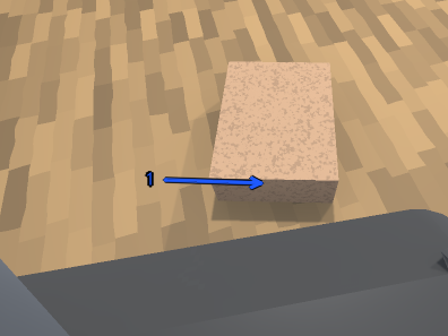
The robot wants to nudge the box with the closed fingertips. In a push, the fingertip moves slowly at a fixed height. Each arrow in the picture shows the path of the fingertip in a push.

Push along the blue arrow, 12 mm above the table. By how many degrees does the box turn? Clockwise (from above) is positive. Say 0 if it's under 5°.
-26
